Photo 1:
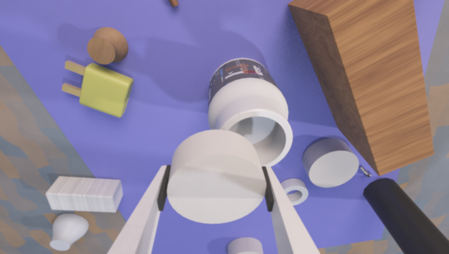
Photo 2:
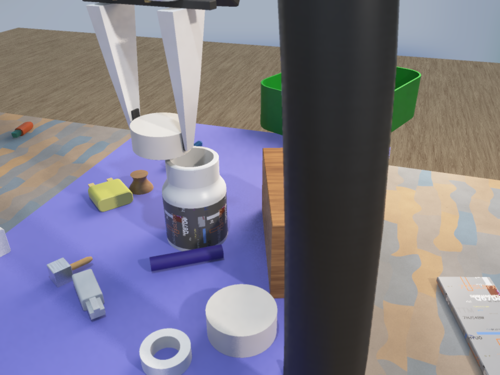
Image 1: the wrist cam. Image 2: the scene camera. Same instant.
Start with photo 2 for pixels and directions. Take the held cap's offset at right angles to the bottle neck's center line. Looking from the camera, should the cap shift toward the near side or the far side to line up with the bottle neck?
Near side
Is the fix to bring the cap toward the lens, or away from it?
Toward the lens, 8.9 mm.
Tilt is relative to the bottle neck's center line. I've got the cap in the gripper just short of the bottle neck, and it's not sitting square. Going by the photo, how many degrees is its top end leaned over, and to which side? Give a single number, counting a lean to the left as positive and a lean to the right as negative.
-2°
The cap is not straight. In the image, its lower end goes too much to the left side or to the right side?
left
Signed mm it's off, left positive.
25.7 mm
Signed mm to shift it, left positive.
-25.7 mm
